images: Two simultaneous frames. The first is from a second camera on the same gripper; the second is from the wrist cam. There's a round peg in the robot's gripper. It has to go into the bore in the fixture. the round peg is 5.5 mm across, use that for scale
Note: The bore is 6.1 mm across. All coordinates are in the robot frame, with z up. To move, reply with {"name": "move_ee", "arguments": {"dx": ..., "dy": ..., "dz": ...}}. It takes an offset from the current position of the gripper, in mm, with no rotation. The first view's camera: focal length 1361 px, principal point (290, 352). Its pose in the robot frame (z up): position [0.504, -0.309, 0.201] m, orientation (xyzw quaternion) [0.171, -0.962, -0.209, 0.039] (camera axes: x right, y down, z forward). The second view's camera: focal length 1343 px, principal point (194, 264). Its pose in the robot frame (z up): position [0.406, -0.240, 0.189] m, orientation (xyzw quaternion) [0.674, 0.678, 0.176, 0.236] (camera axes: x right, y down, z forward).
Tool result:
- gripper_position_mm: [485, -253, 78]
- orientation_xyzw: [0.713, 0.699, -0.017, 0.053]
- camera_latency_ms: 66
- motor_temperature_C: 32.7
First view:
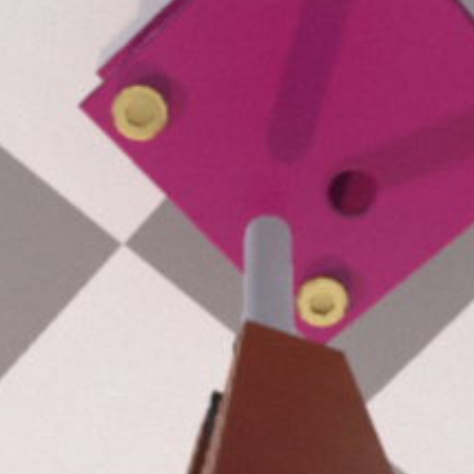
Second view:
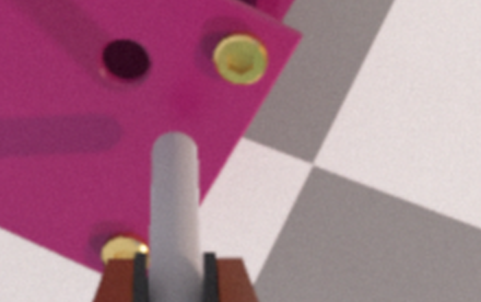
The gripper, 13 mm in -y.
{"name": "move_ee", "arguments": {"dx": 0, "dy": -13, "dz": 0}}

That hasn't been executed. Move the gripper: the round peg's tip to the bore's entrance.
{"name": "move_ee", "arguments": {"dx": -9, "dy": -7, "dz": -6}}
